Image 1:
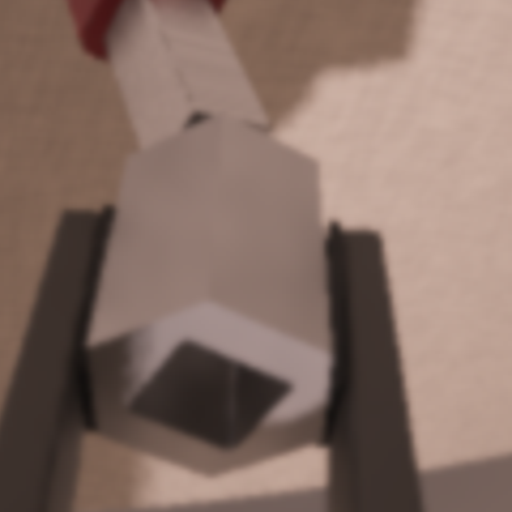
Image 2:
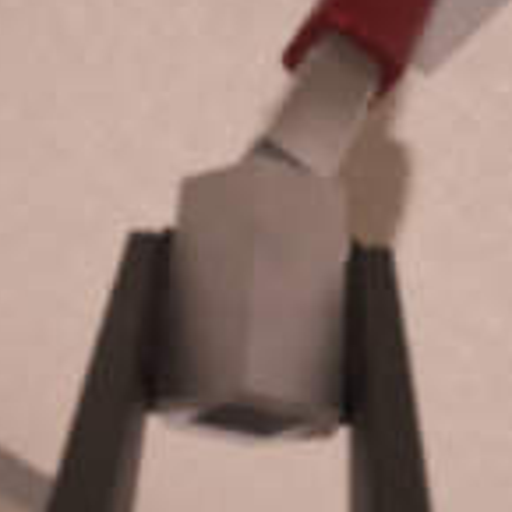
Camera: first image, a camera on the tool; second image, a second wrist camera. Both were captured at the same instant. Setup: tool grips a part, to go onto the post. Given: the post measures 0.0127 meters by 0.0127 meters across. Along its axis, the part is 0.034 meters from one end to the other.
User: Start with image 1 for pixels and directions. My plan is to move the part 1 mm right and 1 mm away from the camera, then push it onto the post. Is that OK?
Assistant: No. That move goes the wrong way. Tilt the part's tail end 15.5 degrees right and 16.6 degrees away from the camera, pivoting on its leading end. Turn it 2.3 degrees counterclockwise, as seen from its tail end. Move the part 1 mm right and 1 mm towards the camera. Then slide it straight on.
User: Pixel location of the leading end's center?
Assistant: (222, 201)
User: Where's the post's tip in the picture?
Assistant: (212, 154)
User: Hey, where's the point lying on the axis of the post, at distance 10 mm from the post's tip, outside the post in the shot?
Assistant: (235, 209)
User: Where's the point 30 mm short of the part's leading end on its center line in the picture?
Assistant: (210, 372)
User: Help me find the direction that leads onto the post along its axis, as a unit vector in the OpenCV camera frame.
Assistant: [-0.29, -0.61, 0.74]
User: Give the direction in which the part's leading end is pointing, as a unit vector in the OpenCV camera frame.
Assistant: [0.05, -0.47, 0.88]
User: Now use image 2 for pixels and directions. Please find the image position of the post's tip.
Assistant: (277, 178)
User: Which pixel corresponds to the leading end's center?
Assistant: (263, 204)
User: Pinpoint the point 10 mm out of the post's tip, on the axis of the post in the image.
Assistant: (251, 223)
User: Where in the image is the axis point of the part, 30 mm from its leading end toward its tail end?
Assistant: (250, 395)
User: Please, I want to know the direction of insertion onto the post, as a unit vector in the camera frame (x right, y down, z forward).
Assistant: [0.40, -0.60, 0.69]
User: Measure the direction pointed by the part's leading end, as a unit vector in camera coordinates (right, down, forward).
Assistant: [0.06, -0.79, 0.61]
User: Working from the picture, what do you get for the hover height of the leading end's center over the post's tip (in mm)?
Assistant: 7 mm
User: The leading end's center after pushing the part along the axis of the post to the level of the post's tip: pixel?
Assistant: (281, 173)
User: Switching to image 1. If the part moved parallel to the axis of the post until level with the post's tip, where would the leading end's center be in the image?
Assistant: (207, 163)
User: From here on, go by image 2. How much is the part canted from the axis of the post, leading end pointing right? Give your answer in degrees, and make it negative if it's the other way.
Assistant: -22.1
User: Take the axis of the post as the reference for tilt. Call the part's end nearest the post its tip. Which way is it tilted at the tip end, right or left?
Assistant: left
